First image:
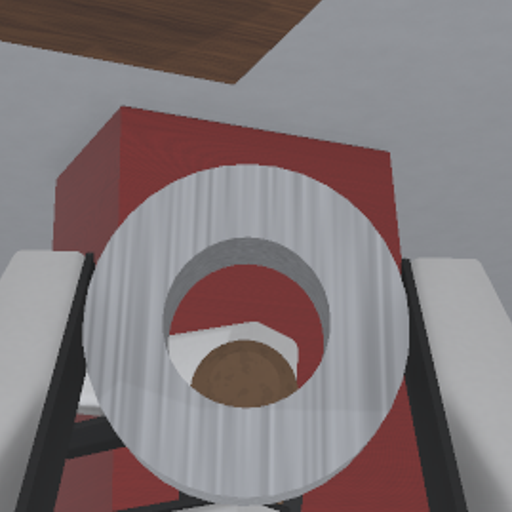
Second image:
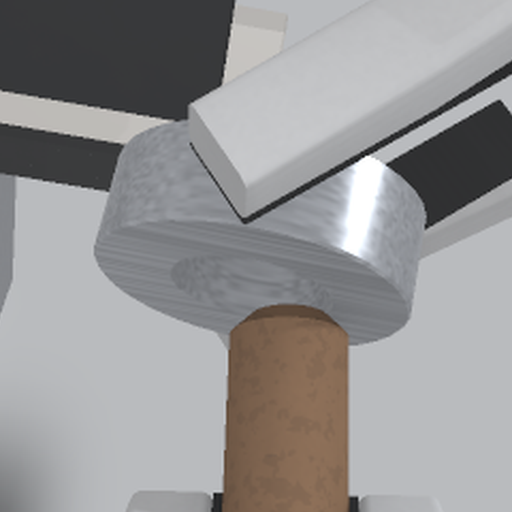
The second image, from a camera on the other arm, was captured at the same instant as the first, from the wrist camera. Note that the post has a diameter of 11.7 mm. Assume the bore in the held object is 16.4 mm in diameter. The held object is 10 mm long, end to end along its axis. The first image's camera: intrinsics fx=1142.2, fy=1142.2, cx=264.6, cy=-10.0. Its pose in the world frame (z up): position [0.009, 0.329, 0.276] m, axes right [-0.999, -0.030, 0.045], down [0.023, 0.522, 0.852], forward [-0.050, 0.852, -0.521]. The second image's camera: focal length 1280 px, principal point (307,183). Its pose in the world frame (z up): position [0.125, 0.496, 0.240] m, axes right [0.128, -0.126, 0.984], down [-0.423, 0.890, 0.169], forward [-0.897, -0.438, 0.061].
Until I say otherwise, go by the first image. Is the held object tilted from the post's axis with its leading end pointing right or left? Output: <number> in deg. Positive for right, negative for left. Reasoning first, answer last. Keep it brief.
Leading end at (246,341)
10 mm back along its center line: (246,320)
If it were straight, that would be at (247,303)
The difference has a component of 0.2 px left
At about 10.15 px/mm, that's 0.2 / 10.15 = 0.0 mm
Its rear end leans asin(0.0 / 10) = 0° that way
=> 0
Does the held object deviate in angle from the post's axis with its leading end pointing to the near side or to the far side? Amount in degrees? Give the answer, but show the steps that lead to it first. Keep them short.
If it were straight, the held object would be seen about 21° from end-on
It's seen about 11° from end-on
Its rear end leans 21 - 11 = 10° to the near side, so its leading end points to the far side
=> Far side, 10 deg
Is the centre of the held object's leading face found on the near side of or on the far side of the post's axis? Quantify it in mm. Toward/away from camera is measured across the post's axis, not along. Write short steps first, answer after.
The first image: leading end at (246,341), post at (244,386)
The second image: leading end at (251,289), post at (289,317)
Let g be the gap along the axis, d the offset away from the first image's camera, and s the offset to the right in the first image
s ≈ 0.1 mm
In the first image it looks 4.5 mm out along the axis: 0.32 g + 0.95 d = 4.5
In the second image it looks 2.6 mm out along the axis: 0.94 g + 0.01 d - 0.33 s = 2.6
Solving: g = 2.8 mm, d = 3.8 mm
=> Far side, 3.8 mm
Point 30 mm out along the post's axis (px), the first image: (248,266)
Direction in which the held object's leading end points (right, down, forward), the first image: [-0.02, 0.48, 0.88]
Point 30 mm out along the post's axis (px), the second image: (295,54)
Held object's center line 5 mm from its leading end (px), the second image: (261,244)
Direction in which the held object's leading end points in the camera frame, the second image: [-0.18, 0.89, -0.43]
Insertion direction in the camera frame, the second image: [-0.01, 0.90, -0.43]
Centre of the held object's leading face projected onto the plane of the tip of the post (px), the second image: (250,316)
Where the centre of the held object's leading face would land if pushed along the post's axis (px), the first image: (245,350)
